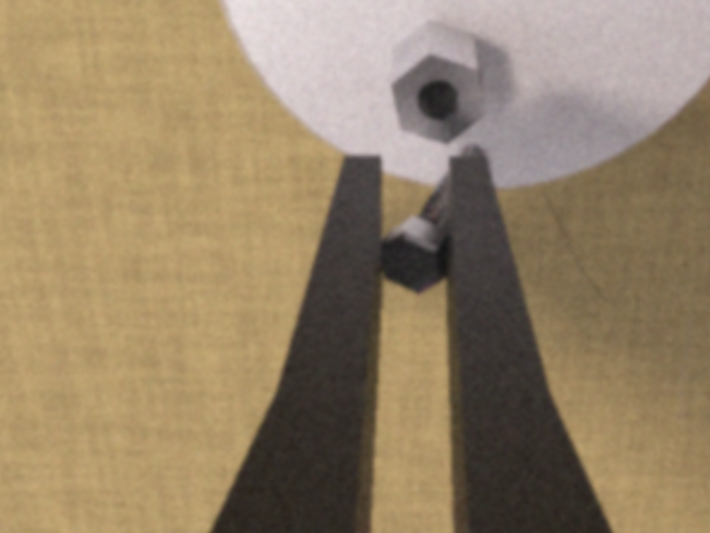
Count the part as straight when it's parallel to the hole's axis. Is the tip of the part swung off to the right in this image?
Yes.

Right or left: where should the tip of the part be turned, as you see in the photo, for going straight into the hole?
left

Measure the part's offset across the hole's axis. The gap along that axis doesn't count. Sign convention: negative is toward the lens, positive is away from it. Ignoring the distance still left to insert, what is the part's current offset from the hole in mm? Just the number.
7

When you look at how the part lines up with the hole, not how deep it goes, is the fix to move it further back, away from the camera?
No

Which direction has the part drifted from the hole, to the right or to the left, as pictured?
It has drifted to the right.

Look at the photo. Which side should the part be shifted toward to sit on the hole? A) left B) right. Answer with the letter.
A
